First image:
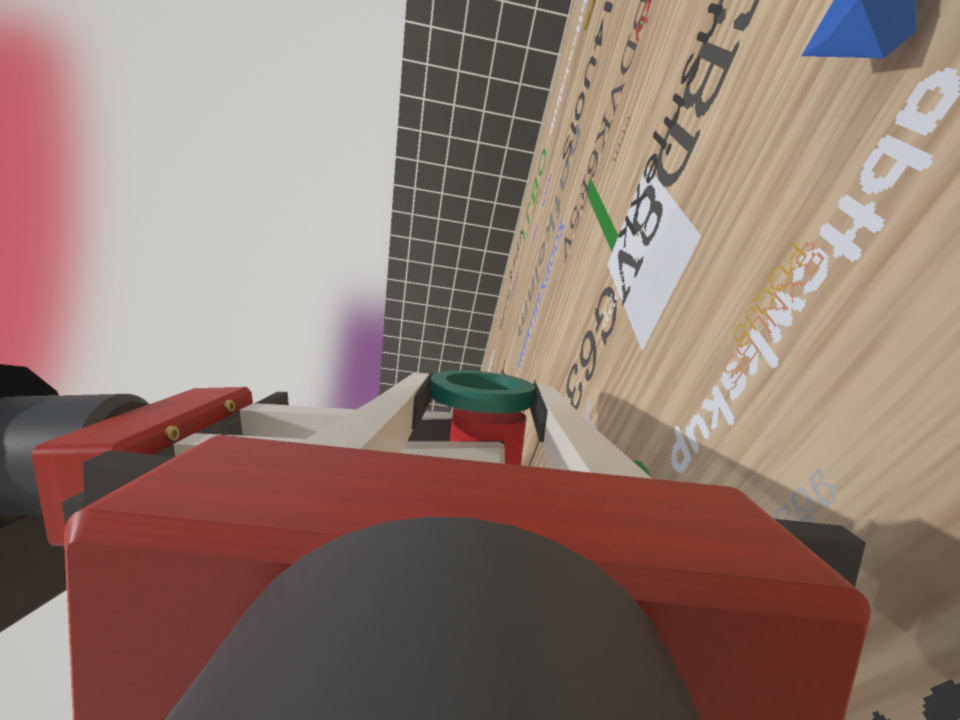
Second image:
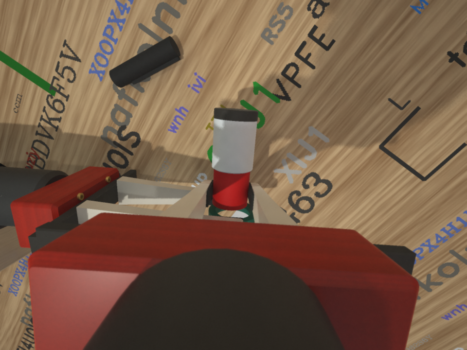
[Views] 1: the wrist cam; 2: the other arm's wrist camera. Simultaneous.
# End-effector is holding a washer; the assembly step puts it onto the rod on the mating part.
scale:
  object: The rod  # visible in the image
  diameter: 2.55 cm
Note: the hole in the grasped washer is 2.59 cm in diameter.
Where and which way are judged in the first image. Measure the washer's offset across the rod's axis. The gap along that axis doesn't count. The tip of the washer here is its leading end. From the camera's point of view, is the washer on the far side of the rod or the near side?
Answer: The far side
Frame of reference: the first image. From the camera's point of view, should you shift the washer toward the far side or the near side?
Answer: The near side
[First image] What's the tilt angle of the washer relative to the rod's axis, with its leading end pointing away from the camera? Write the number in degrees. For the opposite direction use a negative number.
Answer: 0
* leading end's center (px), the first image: x=481, y=398
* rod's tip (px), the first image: x=489, y=413
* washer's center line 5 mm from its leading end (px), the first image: x=482, y=384
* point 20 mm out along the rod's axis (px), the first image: x=495, y=355
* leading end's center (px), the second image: x=233, y=210
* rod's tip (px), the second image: x=229, y=202
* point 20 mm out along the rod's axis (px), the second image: x=228, y=226
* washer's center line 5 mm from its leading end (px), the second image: x=232, y=216
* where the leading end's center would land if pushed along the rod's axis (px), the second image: x=233, y=205
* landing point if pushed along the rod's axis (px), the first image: x=480, y=409
